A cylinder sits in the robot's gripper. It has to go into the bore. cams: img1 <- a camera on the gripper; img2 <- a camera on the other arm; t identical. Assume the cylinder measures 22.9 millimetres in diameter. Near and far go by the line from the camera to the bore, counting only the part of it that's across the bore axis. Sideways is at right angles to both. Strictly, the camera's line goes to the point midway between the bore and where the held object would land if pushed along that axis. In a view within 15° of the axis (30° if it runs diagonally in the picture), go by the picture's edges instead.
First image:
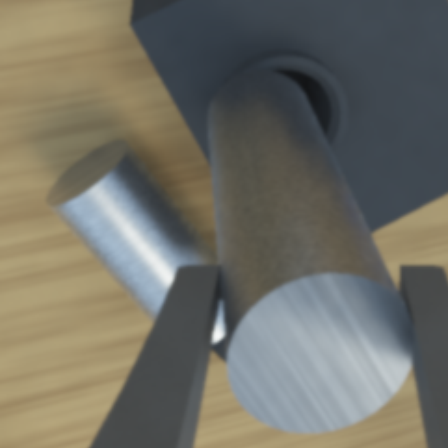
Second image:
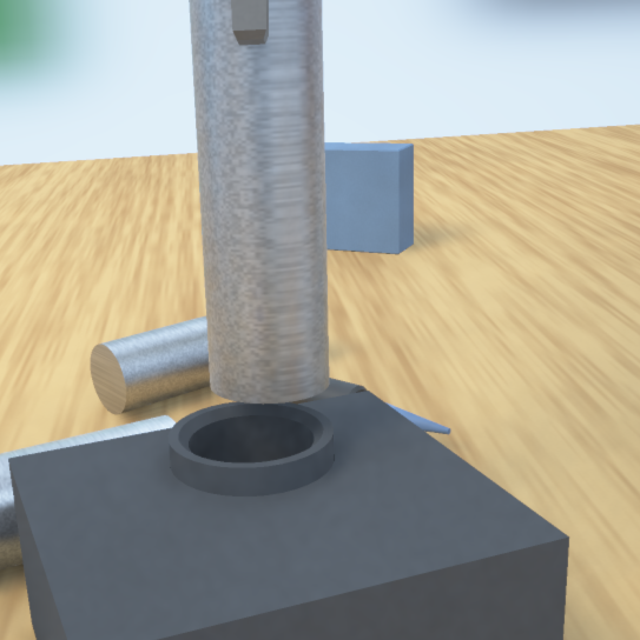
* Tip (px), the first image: (259, 119)
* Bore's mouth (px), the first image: (284, 119)
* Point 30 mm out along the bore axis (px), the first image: (311, 177)
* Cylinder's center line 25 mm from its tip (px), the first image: (272, 168)
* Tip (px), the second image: (269, 383)
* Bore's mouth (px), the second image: (250, 431)
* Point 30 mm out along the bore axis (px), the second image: (242, 278)
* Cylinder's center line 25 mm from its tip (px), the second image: (264, 256)
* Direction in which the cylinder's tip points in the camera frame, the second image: [0.05, 0.96, 0.29]
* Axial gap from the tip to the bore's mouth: 7.0 mm
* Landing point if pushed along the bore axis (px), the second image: (271, 416)
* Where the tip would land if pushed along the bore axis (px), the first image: (254, 107)

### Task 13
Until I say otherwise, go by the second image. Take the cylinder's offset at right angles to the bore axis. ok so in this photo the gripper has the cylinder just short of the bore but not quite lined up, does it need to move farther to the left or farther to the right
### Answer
farther to the left

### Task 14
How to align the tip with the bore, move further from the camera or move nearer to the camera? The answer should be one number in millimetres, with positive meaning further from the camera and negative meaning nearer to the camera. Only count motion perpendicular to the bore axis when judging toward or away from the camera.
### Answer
-6.5

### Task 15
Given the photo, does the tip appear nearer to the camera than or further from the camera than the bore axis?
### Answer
Further

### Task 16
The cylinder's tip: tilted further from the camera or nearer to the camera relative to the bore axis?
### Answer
Nearer
